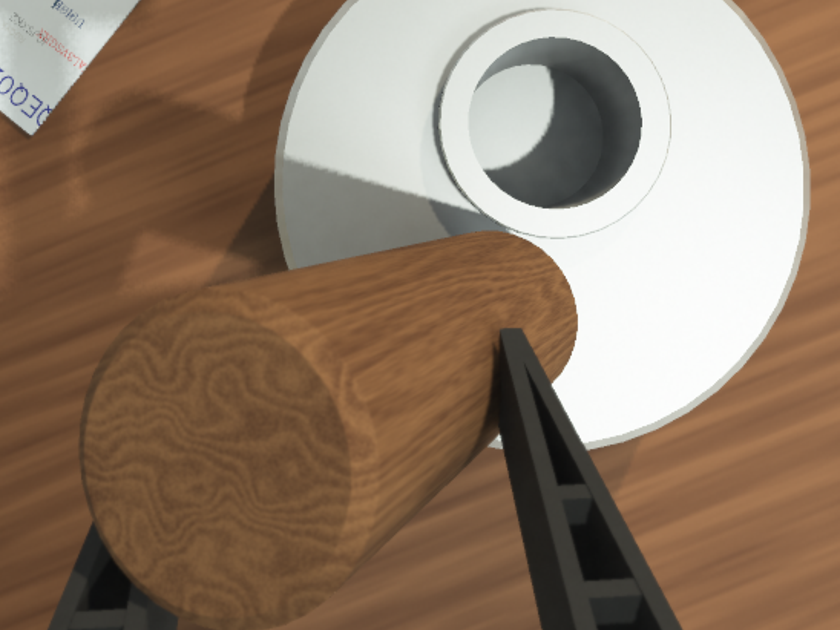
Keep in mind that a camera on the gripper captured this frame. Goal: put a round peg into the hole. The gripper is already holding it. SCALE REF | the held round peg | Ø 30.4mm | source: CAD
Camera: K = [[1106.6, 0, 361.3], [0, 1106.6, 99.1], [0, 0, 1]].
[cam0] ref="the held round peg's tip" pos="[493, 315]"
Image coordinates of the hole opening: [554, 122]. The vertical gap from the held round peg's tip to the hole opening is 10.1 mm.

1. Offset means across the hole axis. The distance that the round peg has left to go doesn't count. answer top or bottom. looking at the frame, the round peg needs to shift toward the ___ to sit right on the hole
top
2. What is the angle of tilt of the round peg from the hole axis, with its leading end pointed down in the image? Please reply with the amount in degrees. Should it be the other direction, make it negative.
-1
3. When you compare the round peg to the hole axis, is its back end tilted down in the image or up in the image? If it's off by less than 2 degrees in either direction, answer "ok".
ok
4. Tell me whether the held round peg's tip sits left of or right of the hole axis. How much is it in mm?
left, 12.5 mm
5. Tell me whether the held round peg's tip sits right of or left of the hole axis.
left
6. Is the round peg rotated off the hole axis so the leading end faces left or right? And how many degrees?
right, 17 degrees
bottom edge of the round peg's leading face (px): [494, 391]
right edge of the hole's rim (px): [641, 122]
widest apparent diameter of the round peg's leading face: 153 px
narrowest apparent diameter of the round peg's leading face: 143 px
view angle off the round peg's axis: 16 degrees
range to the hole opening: 21.2 cm
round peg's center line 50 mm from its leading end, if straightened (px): [518, 356]
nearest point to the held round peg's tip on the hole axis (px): [561, 118]
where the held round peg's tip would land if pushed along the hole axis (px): [490, 310]
